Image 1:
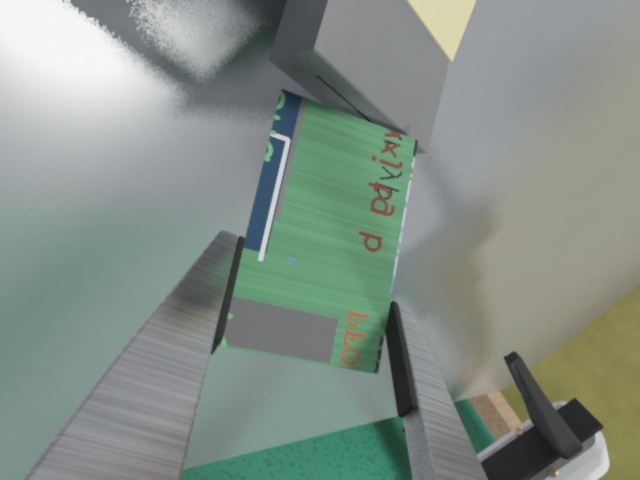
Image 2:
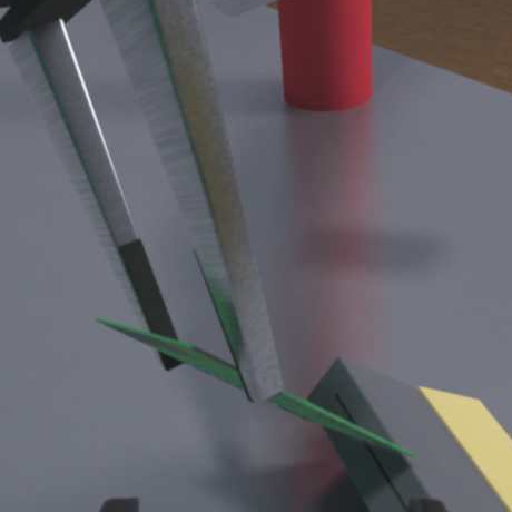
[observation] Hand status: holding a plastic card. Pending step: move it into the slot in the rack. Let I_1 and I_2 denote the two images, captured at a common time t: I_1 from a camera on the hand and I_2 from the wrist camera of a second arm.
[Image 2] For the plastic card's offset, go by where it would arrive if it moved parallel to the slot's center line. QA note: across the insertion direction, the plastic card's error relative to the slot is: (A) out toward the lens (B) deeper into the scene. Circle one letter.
B
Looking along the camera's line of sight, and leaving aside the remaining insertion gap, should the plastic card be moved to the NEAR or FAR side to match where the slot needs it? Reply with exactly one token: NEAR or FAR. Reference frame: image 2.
NEAR
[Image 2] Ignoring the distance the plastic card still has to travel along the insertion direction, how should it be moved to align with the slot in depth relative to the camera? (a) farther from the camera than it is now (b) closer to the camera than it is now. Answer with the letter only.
b
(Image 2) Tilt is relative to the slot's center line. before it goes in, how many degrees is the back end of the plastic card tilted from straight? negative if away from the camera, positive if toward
+2°
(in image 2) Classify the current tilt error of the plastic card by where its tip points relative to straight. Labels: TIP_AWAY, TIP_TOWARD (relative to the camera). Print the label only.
TIP_AWAY
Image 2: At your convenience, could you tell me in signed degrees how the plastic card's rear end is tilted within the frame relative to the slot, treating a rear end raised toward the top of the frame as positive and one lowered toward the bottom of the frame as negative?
+4°
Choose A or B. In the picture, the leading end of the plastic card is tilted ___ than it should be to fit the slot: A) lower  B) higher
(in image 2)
A
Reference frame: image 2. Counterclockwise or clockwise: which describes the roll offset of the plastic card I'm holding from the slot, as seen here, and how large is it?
Counterclockwise, 29°.
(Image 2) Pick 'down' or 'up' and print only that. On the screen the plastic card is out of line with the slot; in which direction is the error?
up
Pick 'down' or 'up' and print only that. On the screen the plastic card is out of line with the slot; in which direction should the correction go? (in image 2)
down
